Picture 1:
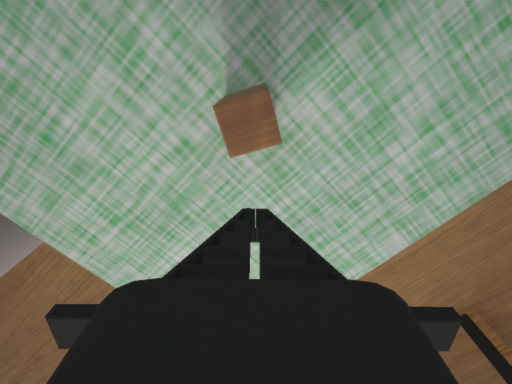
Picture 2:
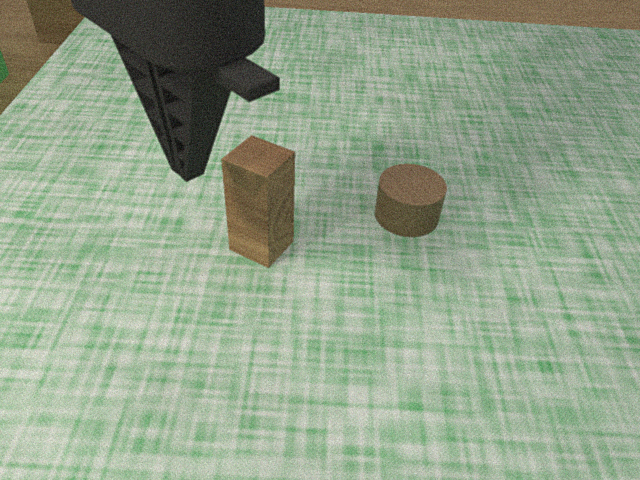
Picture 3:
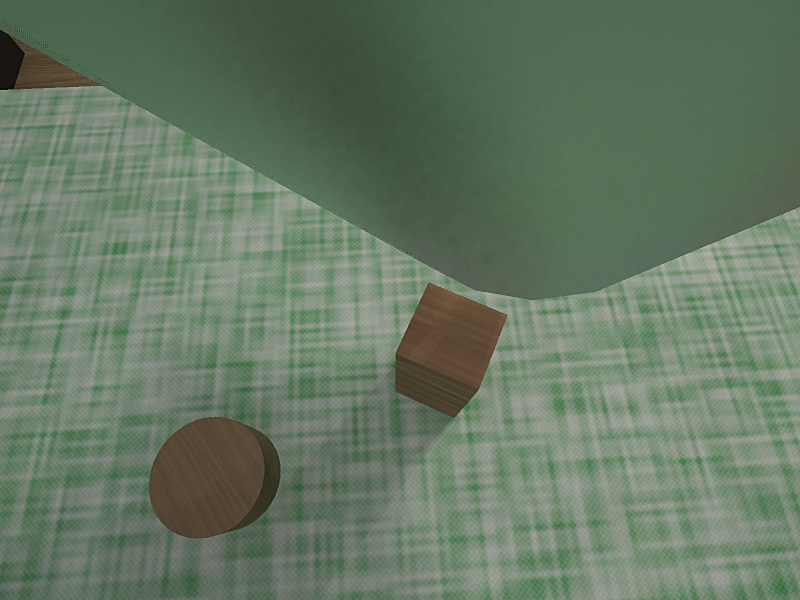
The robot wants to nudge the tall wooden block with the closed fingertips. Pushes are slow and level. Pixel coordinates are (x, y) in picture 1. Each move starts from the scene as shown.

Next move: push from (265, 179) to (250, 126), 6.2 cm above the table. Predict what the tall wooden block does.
It starts to tip over.

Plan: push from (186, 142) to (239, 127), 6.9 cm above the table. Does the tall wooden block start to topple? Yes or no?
Yes
